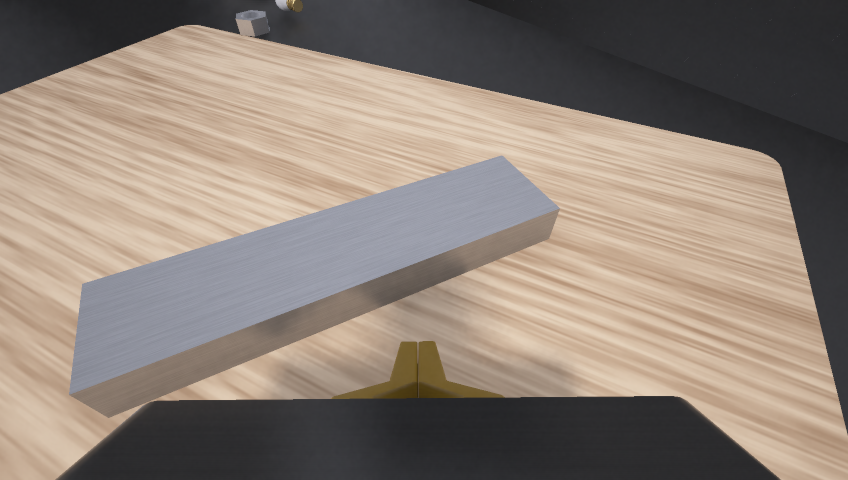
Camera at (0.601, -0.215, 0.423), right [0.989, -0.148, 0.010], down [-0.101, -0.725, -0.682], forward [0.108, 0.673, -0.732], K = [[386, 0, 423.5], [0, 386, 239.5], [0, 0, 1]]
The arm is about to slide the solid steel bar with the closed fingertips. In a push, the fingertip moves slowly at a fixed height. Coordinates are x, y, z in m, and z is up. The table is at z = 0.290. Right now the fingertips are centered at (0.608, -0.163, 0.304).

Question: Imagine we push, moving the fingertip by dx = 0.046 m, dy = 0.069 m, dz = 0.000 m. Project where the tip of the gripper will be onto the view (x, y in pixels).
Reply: (497, 212)

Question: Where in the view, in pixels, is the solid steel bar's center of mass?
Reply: (347, 258)

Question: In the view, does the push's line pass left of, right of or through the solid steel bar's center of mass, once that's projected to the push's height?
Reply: Right of it

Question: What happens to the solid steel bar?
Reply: It slides, and turns counterclockwise by about 10° (seen from above).
